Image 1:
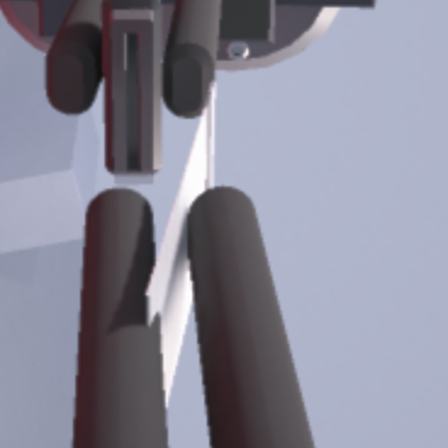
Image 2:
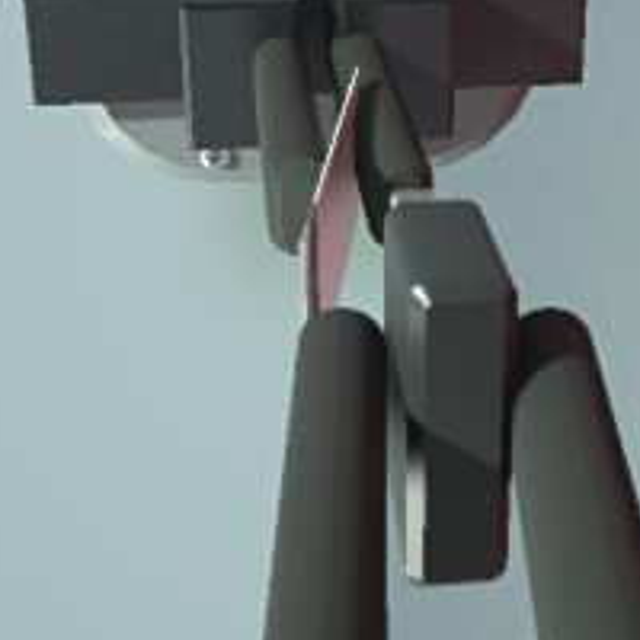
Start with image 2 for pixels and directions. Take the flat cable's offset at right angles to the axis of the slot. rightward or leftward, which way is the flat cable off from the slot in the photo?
leftward
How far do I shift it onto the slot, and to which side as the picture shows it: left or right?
12.1 mm to the right
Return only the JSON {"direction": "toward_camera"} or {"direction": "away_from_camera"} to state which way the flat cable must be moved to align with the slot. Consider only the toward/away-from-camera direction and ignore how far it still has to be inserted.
{"direction": "toward_camera"}
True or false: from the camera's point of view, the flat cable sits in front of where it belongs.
False
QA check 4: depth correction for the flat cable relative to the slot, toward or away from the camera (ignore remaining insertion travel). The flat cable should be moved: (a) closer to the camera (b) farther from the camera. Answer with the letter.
a
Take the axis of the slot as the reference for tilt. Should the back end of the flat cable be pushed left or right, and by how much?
Left, 10.9°
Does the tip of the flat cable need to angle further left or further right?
Further right
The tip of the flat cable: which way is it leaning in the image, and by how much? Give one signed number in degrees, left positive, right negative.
10.9°
